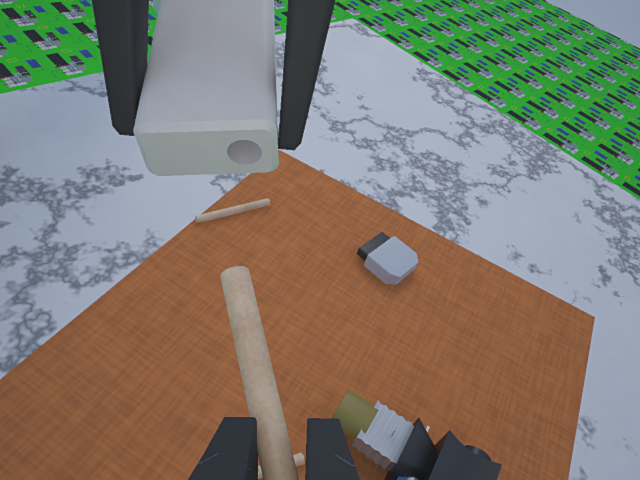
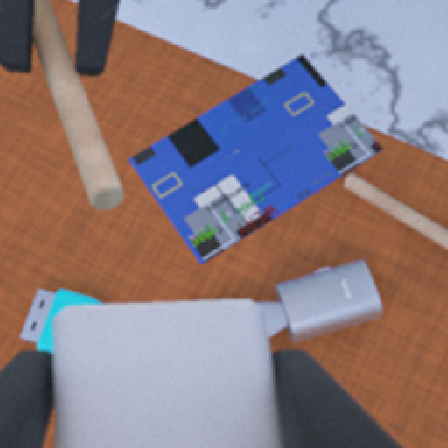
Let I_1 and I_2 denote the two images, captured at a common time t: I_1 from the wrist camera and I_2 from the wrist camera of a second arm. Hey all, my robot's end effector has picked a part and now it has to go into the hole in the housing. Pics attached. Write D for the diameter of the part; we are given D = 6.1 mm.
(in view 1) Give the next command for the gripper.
Tilt the part's tail end 13° to the left and 9° toward the viewer, pivoting on its tip. Shift the part 1.5 mm to the right and 8.3 mm toward the viewer. Then slide it straight in.
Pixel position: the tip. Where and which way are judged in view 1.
(234, 271)
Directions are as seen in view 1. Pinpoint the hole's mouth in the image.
(244, 152)
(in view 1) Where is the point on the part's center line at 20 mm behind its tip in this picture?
(255, 364)
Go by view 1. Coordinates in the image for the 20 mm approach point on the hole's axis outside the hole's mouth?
(242, 222)
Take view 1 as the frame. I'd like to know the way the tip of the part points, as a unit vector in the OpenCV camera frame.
[-0.27, -0.88, 0.39]
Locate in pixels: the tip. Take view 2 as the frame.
(108, 199)
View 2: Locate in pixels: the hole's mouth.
(103, 323)
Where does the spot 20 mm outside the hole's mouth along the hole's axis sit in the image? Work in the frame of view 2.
(97, 209)
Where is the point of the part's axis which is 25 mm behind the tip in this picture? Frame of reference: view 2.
(72, 104)
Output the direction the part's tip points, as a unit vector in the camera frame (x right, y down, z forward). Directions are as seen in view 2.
[0.30, 0.70, -0.65]
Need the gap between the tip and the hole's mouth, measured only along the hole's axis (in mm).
26.6
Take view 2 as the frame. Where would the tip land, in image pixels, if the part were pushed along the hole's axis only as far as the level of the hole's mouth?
(117, 343)
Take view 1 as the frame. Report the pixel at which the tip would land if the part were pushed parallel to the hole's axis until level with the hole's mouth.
(237, 177)
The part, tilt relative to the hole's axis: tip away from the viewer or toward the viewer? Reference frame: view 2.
toward
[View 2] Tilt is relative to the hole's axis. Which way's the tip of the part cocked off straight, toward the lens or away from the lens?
Toward
